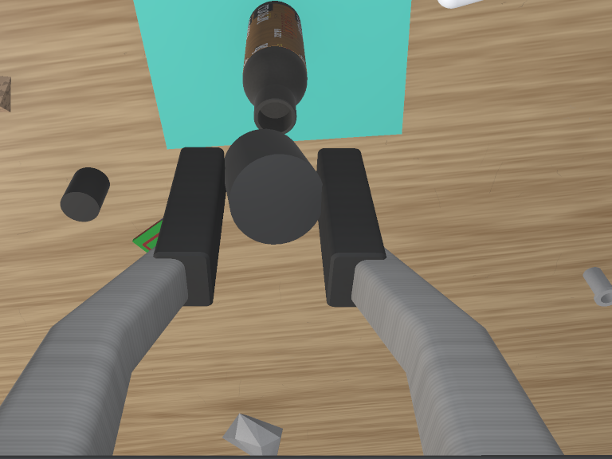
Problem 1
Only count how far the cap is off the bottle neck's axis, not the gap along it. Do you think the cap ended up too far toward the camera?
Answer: Yes
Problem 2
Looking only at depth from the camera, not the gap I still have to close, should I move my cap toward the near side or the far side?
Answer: Toward the far side.
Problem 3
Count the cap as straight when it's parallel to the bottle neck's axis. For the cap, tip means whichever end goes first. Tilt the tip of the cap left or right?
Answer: Right
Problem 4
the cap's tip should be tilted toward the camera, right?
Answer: yes
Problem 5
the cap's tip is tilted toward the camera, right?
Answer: no
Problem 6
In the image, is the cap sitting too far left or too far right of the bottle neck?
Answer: Left
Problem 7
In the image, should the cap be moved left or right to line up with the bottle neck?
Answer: Right
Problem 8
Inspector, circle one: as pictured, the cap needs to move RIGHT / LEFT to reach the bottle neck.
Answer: Right
